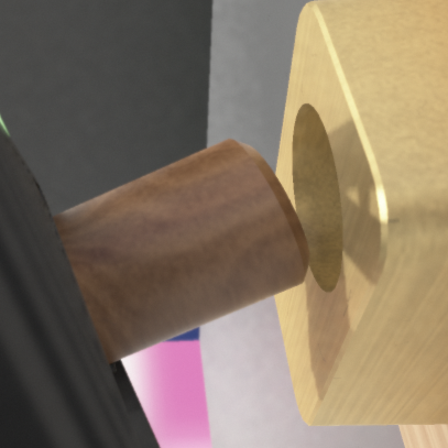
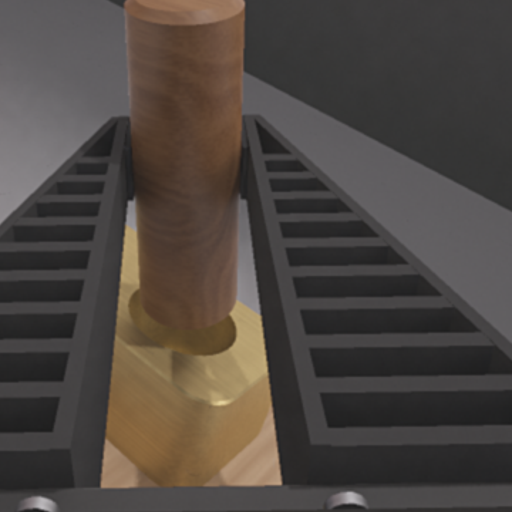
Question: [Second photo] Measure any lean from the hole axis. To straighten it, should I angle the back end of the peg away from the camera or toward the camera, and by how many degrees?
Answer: Away from the camera, 13.1 degrees
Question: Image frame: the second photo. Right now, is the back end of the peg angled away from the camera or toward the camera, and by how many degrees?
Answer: Toward the camera, 13.1 degrees
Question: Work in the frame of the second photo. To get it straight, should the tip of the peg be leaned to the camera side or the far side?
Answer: Lean it 13.1° to the camera side.
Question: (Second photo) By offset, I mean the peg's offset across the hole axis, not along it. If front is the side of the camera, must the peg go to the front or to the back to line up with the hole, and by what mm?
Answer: To the back, 1.5 mm.
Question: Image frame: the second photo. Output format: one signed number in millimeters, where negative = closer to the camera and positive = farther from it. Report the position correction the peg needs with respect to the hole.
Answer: 1.5
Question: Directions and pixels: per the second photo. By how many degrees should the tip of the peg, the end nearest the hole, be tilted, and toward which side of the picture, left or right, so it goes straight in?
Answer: 14.7° to the left
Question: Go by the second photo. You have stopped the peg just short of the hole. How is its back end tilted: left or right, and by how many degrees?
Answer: Left, 14.7°
